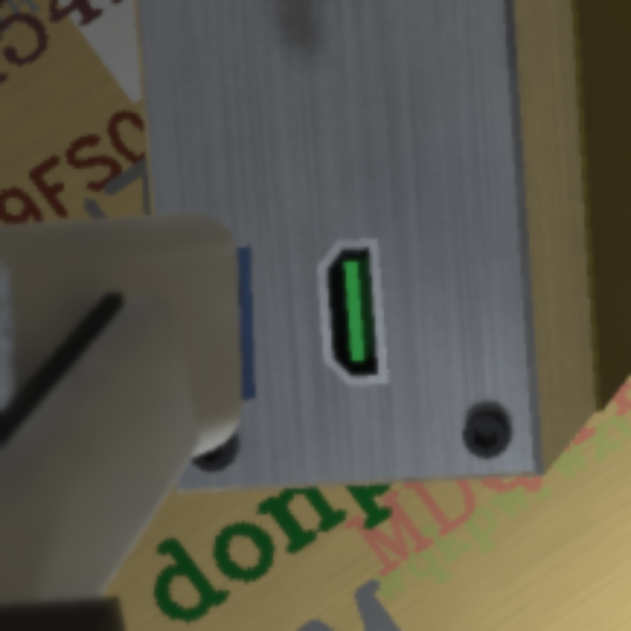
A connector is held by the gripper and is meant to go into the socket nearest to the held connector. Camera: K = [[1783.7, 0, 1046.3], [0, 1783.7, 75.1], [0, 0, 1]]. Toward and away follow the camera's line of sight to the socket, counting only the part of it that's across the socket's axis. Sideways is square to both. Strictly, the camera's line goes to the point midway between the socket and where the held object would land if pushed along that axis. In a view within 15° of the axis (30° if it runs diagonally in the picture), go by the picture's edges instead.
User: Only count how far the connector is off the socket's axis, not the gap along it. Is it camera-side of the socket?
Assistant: Yes.
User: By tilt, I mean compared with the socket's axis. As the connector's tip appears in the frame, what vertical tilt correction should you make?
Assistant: Tip tilted up
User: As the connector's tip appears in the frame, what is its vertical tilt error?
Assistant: Tip tilted down
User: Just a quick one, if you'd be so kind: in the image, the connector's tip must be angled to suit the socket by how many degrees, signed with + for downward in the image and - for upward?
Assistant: -5°
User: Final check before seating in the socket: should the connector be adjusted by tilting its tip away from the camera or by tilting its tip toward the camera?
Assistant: It should be adjusted by tilting its tip 6° toward the camera.
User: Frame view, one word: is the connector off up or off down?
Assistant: up
